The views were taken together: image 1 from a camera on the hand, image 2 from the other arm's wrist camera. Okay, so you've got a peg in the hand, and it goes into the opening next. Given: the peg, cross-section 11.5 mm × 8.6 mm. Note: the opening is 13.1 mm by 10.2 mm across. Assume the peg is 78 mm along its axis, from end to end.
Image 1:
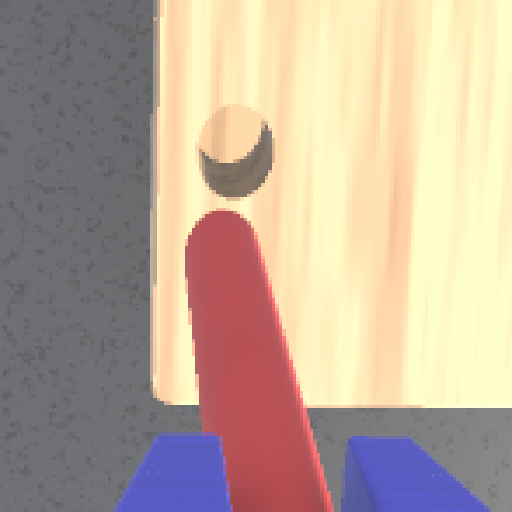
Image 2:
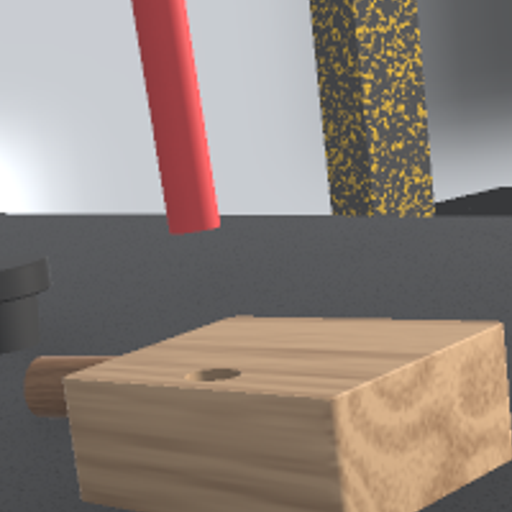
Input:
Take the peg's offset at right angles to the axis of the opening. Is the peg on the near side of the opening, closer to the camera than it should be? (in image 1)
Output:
No
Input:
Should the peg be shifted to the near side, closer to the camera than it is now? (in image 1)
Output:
Yes
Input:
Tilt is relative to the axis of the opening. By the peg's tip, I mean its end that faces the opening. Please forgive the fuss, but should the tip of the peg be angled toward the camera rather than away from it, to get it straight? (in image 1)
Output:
Yes
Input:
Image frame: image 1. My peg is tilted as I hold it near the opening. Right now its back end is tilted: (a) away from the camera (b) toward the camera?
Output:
b
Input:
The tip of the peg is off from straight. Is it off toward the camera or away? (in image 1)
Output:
away
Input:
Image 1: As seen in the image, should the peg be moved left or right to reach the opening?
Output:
Right
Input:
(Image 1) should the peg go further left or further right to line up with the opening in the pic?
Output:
further right
